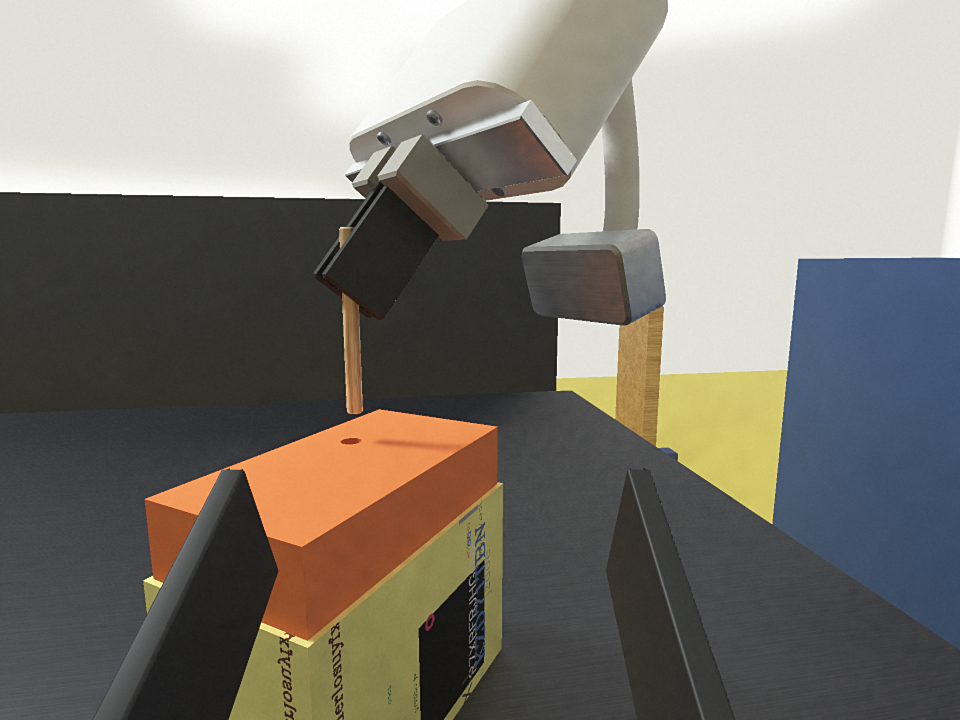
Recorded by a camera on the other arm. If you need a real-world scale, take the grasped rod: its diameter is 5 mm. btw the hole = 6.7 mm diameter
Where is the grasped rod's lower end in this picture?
(354, 412)
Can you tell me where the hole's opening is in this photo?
(351, 441)
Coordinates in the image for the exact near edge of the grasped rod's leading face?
(355, 414)
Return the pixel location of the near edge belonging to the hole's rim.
(351, 444)
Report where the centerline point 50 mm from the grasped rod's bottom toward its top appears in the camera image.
(348, 254)
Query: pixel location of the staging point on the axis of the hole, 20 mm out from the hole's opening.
(348, 380)
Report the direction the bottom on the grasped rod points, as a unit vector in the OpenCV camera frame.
[0.00, 0.98, 0.17]
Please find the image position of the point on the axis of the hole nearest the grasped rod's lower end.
(349, 413)
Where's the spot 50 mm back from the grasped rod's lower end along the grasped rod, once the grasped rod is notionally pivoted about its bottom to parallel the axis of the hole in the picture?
(348, 254)
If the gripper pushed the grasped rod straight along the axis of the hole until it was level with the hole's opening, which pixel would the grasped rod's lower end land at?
(356, 440)
